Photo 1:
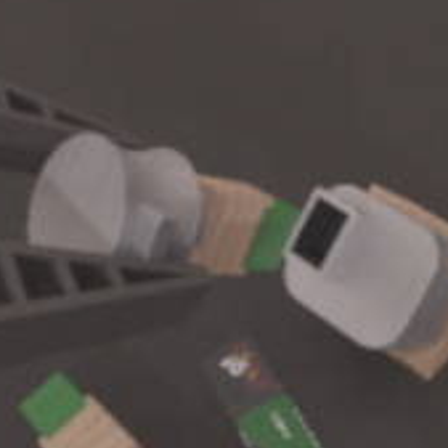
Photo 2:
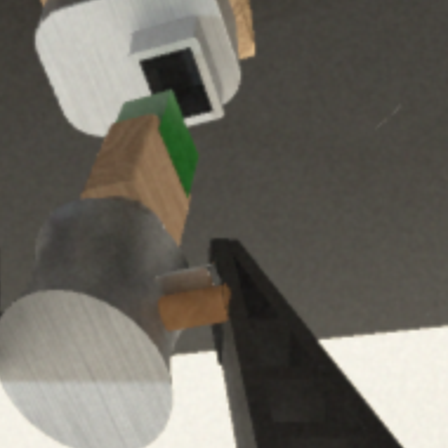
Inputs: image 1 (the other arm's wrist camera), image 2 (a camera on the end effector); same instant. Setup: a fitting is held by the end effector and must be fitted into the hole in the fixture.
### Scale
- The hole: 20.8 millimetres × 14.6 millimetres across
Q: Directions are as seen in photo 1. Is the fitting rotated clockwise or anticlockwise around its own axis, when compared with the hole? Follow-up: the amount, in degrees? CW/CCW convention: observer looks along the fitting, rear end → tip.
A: 3° anticlockwise
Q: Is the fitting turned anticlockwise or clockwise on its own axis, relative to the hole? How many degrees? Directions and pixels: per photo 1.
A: 3° anticlockwise
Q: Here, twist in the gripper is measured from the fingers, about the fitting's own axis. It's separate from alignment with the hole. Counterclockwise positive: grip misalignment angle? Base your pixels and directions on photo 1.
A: +23°
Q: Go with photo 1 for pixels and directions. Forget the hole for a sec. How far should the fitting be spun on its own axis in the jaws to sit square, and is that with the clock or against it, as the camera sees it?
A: 23 degrees with the clock
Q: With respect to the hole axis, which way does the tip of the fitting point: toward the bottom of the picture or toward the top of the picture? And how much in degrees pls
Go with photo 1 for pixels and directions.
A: 6° up
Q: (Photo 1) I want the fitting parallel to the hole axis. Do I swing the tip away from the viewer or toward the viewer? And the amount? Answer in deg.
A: 5° toward
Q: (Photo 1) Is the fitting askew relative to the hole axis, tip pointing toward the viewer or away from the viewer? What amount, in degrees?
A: 5° away
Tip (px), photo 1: (274, 232)
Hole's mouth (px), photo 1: (319, 233)
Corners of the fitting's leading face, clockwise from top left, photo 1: (270, 197), (300, 213), (277, 268), (248, 251)
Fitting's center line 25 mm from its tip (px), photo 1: (226, 227)
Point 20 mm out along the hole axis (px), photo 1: (284, 221)
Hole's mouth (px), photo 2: (176, 86)
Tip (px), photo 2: (161, 127)
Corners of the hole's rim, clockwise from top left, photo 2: (138, 60), (190, 46), (213, 111), (162, 124)
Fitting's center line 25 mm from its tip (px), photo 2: (143, 183)
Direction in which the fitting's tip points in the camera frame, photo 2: [0.21, -0.40, 0.89]
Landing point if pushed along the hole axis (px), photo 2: (165, 76)
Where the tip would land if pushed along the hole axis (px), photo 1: (317, 246)
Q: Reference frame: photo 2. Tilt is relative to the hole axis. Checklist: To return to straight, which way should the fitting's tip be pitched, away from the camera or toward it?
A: The tip should be pitched 2° toward the camera.
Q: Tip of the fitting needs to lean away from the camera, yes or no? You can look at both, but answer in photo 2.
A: No
